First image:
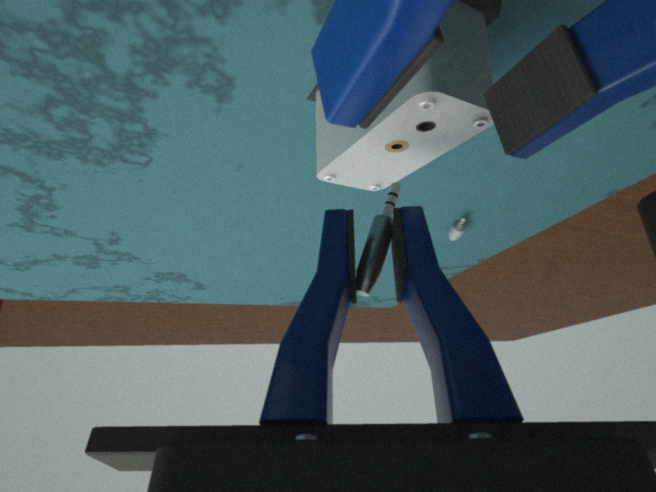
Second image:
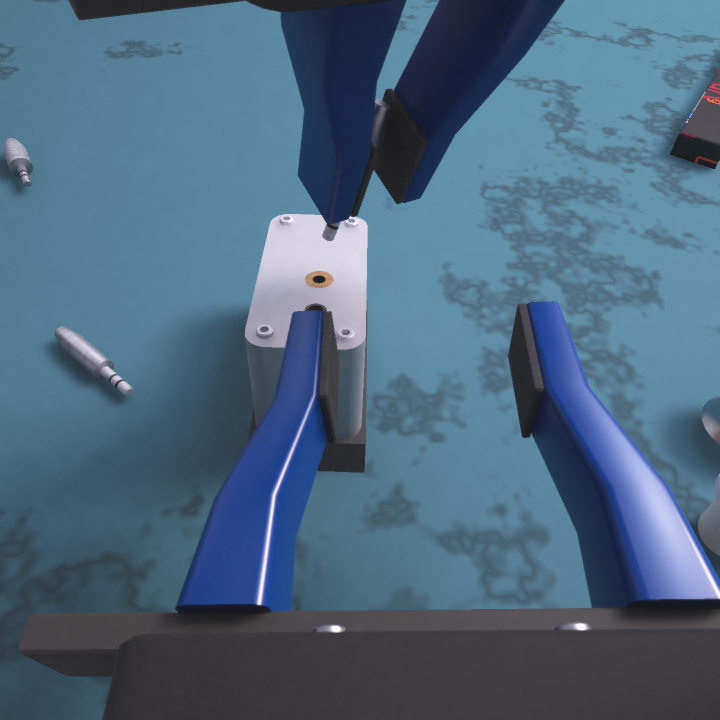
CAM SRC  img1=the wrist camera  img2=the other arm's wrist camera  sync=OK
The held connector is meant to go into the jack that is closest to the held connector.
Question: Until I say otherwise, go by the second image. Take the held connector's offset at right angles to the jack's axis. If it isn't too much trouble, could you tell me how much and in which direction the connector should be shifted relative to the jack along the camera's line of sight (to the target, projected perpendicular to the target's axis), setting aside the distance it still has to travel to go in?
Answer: 1.8 mm away from the camera
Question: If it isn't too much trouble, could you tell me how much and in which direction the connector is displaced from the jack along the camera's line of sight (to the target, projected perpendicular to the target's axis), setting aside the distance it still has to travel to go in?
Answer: 1.8 mm toward the camera
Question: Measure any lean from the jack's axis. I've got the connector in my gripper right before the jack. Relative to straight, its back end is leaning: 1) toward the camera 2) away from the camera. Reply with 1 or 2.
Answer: 2
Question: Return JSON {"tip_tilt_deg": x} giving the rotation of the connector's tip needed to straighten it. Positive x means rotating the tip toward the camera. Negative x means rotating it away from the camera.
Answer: {"tip_tilt_deg": -3}
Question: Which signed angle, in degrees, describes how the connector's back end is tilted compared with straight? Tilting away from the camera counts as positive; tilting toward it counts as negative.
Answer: +3°
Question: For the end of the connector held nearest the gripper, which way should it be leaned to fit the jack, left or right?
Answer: left
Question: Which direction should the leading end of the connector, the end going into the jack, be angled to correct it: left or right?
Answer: right
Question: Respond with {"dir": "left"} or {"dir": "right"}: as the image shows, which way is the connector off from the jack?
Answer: {"dir": "right"}
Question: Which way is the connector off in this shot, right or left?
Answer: It's off to the right.
